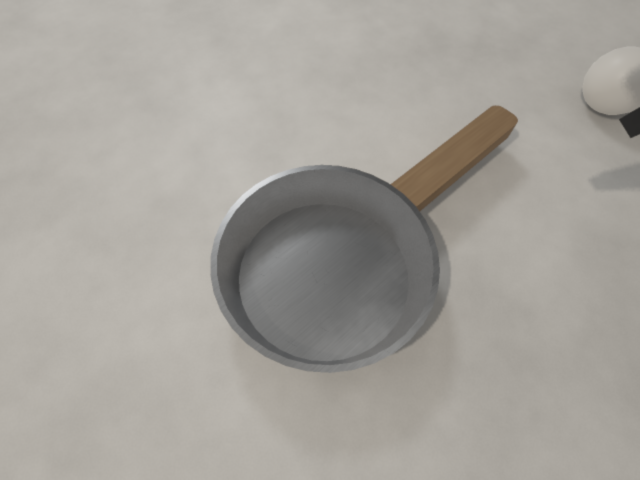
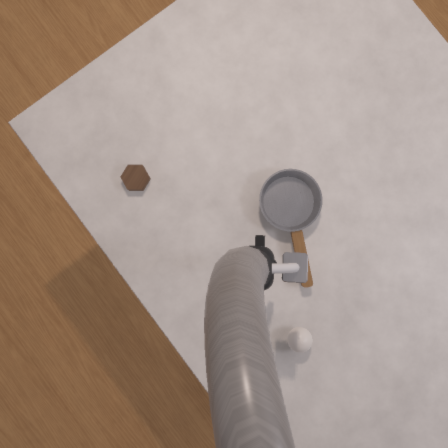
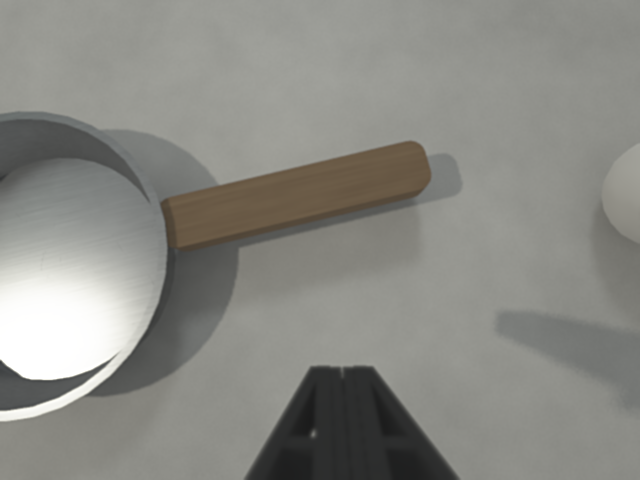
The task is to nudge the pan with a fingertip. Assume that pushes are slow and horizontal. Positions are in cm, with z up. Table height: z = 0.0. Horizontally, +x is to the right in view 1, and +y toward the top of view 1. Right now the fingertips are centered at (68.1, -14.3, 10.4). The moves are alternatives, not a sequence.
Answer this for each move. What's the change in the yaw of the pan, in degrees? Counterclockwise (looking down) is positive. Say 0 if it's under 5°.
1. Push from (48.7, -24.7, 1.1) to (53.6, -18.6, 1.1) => 0
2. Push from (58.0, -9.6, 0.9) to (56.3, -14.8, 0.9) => 0
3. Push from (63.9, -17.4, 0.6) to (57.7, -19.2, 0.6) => -27
